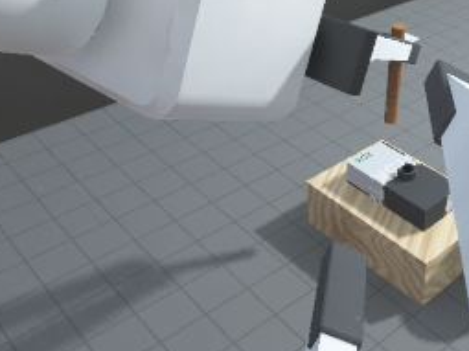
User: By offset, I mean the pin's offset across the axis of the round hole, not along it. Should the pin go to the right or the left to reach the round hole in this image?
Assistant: The right

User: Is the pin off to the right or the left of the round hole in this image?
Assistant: The left

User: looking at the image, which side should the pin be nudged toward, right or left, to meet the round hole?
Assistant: right

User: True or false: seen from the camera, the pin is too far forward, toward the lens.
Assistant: False

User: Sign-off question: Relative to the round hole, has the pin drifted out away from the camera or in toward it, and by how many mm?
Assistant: Out away from the camera, 7.6 mm

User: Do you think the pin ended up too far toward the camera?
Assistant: No

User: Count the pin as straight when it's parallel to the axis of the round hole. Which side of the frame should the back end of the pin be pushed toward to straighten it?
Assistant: Left
